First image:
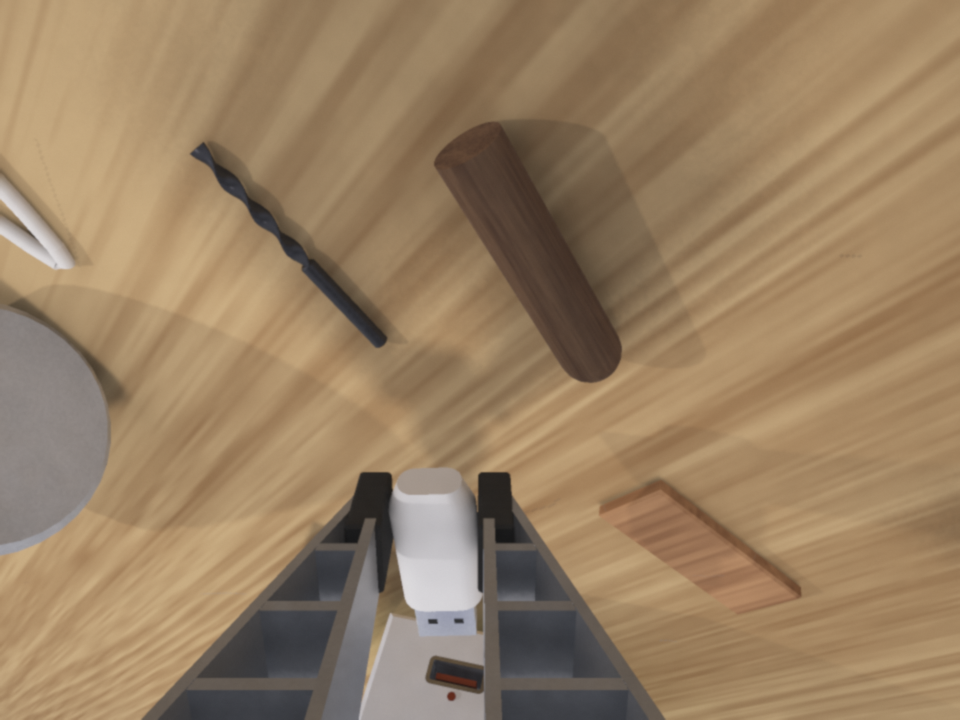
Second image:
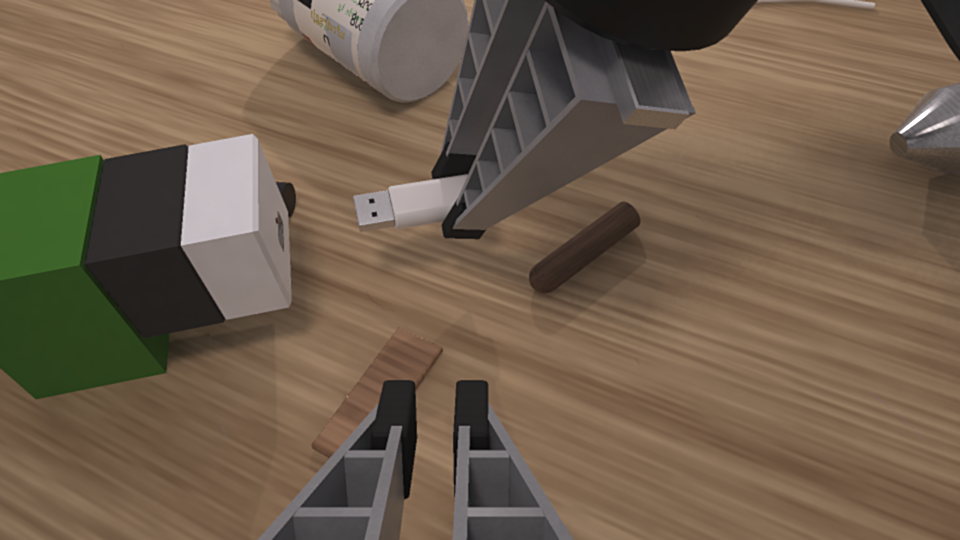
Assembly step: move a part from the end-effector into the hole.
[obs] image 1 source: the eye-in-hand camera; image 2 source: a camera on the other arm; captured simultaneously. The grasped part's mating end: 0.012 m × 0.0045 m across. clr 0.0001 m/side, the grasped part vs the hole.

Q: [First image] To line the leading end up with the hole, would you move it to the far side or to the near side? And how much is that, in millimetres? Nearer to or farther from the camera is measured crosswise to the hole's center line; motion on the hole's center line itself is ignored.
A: 0 mm
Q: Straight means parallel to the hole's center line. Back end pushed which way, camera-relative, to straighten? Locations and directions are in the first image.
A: Toward the camera.
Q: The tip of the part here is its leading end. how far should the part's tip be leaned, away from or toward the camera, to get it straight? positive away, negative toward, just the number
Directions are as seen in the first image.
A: +6°
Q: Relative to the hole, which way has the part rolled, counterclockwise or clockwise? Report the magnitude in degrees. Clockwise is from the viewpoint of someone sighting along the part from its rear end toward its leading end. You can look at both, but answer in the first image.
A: 12 degrees counterclockwise
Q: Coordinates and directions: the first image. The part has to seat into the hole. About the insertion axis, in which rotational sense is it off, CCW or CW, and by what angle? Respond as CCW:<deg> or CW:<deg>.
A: CCW:12
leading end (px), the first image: (448, 626)
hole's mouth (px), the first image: (456, 674)
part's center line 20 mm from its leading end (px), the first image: (440, 569)
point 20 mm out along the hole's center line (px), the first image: (453, 637)
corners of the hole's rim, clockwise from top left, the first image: (434, 659), (484, 670), (480, 690), (428, 679)
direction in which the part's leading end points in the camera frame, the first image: [0.05, 0.77, 0.63]
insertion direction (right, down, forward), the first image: [0.01, 0.70, 0.71]
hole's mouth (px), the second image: (280, 231)
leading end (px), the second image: (356, 213)
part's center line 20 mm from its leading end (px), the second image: (415, 204)
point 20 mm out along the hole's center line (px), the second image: (340, 219)
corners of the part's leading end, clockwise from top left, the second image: (353, 195), (358, 225), (359, 232), (354, 202)
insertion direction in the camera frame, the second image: [-0.98, 0.19, -0.06]
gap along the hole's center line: 26 mm
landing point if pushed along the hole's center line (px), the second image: (280, 228)
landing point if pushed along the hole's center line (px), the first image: (453, 675)
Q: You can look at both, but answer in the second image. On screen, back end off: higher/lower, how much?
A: Lower, 2°
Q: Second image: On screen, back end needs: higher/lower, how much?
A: Higher, 2°
